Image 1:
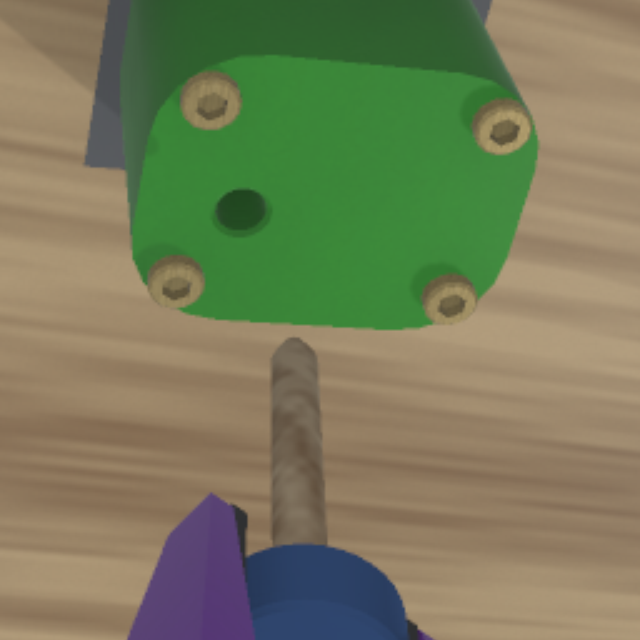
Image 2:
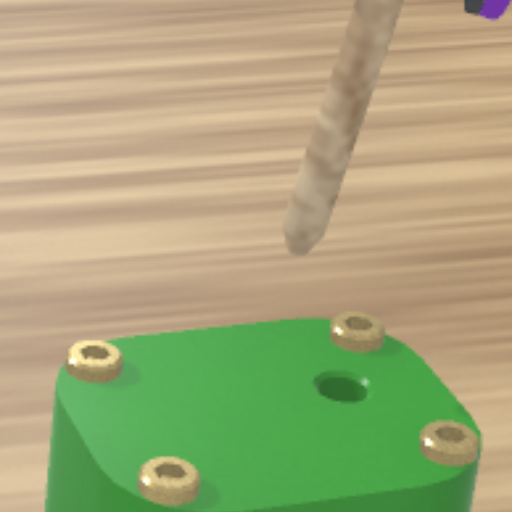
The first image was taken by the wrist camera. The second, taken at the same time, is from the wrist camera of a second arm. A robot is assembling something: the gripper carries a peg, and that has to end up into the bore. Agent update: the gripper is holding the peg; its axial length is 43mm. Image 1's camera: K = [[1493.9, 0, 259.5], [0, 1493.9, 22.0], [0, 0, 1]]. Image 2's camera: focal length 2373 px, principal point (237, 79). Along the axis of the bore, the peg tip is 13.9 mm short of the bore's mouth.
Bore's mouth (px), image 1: (241, 212)
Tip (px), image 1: (294, 345)
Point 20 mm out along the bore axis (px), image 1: (265, 339)
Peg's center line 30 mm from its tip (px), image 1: (300, 560)
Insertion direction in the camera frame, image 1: [-0.12, -0.49, 0.87]
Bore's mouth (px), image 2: (343, 386)
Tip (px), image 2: (296, 250)
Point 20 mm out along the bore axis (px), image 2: (366, 220)
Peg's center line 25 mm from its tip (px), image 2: (364, 44)
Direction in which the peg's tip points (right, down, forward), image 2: [-0.27, 0.87, 0.42]
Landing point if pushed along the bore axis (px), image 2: (281, 363)
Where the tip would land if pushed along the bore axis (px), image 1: (275, 259)
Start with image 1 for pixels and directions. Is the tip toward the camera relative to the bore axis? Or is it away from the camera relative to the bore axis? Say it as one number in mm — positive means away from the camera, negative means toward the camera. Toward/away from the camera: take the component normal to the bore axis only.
7
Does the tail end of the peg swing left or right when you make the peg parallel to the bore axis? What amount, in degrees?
Right, 6°
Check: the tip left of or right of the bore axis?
Right
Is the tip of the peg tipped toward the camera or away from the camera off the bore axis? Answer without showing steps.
Away
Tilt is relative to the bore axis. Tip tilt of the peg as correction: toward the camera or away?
As correction, the tip should be tilted 8° toward the camera.
